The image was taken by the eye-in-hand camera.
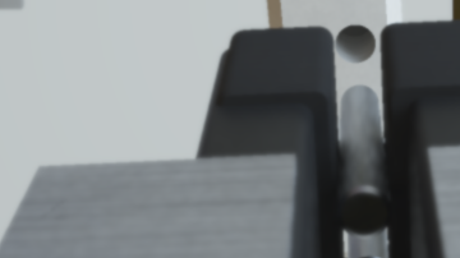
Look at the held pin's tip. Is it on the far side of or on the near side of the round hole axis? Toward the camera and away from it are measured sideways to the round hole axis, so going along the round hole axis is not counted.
Far side
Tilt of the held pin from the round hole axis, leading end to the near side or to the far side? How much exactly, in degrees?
9° to the far side
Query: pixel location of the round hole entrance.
(355, 44)
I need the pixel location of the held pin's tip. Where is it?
(359, 102)
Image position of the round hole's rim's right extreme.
(375, 43)
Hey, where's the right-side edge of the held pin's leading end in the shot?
(378, 102)
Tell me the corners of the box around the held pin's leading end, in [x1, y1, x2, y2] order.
[340, 84, 378, 121]
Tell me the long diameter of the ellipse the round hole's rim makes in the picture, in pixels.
41
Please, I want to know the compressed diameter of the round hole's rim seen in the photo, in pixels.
38
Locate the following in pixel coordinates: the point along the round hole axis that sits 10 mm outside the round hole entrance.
(356, 70)
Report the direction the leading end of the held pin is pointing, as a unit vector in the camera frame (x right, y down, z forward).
[-0.02, -0.12, 0.99]
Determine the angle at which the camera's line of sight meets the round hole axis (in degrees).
18
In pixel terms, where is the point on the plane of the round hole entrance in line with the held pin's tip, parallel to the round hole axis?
(357, 62)
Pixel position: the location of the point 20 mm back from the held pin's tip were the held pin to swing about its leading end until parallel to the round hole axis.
(362, 174)
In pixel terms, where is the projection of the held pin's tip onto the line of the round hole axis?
(357, 83)
